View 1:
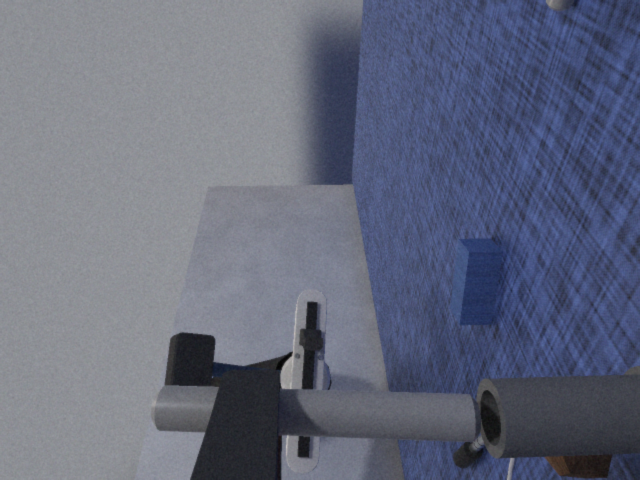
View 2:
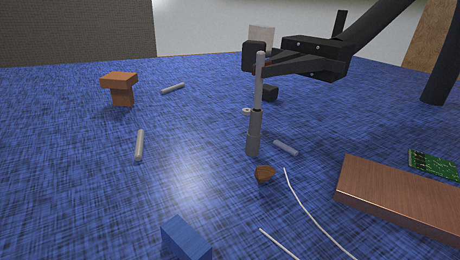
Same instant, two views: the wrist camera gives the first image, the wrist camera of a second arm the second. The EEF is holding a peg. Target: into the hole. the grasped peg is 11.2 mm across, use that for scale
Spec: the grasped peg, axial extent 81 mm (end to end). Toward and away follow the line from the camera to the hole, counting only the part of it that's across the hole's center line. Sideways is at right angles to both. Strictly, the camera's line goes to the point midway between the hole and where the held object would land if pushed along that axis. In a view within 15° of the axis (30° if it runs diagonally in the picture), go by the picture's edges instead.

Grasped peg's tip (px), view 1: (477, 417)
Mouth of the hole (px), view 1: (490, 417)
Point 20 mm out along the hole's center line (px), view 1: (409, 420)
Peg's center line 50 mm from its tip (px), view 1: (276, 411)
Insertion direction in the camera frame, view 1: [1.00, -0.02, 0.04]
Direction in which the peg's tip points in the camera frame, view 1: [1.00, 0.00, -0.08]
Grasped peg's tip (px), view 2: (257, 108)
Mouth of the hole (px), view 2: (256, 109)
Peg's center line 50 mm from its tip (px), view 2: (259, 75)
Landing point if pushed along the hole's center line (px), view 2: (256, 110)
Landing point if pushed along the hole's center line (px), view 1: (489, 417)
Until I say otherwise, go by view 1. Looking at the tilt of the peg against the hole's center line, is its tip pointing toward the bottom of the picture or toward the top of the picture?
Down
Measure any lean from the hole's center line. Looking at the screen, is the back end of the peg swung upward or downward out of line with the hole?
upward
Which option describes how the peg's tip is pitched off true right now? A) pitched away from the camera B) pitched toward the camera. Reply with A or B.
B
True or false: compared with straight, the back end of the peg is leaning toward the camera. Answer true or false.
false
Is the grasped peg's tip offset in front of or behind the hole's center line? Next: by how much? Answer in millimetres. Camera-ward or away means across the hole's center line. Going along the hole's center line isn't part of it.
Behind, 1 mm
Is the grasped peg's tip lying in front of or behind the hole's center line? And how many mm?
Behind, 1 mm
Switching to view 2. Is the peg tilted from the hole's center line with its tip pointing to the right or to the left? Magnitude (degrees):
Right, 2°
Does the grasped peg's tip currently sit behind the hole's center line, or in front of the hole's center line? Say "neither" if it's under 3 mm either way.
neither
